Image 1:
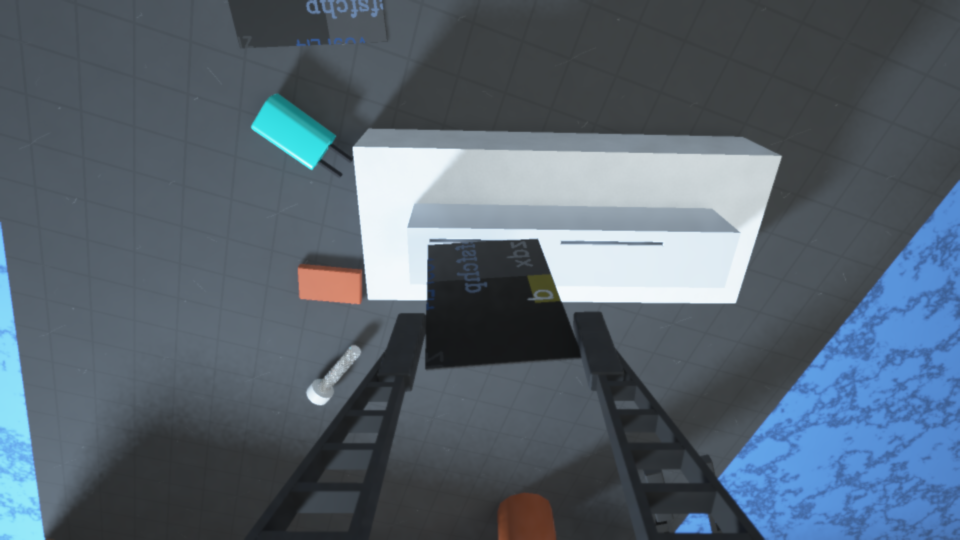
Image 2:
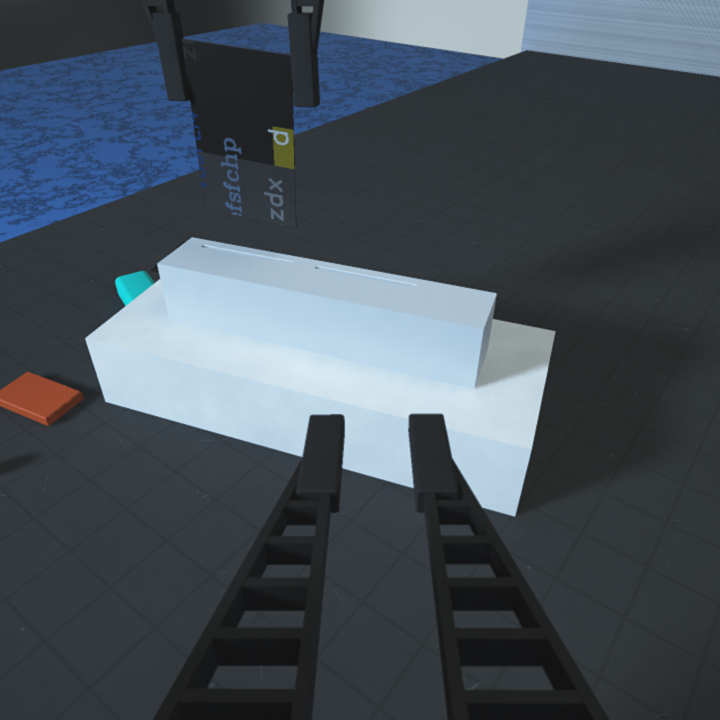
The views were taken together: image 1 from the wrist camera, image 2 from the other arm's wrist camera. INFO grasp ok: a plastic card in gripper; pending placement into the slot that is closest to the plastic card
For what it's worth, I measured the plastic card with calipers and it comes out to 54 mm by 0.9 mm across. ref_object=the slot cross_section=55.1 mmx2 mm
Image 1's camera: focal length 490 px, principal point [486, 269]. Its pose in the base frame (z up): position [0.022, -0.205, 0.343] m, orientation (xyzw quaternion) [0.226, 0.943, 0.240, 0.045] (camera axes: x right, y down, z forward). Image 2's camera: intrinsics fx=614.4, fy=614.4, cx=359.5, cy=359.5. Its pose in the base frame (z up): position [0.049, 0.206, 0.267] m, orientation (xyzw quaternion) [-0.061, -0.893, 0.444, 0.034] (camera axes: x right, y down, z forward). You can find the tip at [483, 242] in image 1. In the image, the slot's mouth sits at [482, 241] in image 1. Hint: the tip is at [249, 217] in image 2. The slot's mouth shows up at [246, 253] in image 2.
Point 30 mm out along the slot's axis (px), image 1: [483, 268]
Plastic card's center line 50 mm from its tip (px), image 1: [493, 302]
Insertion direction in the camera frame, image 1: [-0.02, -0.47, 0.88]
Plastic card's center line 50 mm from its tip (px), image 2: [242, 126]
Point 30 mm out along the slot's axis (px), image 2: [240, 202]
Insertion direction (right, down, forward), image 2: [-0.01, 0.80, 0.60]
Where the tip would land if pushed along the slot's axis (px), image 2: [253, 247]
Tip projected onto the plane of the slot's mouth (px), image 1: [482, 227]

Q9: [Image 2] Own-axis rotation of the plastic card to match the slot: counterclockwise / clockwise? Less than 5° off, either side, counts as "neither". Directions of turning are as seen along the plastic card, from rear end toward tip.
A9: neither

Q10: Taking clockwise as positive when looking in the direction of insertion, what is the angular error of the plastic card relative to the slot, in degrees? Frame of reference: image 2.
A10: -3°

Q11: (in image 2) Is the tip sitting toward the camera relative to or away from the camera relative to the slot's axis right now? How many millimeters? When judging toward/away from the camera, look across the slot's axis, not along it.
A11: Away, 7 mm

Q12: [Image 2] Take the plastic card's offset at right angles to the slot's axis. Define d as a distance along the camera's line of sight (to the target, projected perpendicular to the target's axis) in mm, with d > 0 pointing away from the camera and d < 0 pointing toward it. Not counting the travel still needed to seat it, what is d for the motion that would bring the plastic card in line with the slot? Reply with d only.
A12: -7

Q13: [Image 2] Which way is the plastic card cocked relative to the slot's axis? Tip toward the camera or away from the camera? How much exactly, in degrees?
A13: Away, 5°

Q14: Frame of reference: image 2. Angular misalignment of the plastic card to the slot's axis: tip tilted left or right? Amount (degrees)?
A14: Left, 1°

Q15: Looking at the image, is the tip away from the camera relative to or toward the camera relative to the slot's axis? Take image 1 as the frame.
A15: Toward

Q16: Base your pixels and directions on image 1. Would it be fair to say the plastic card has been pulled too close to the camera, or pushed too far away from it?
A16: pulled
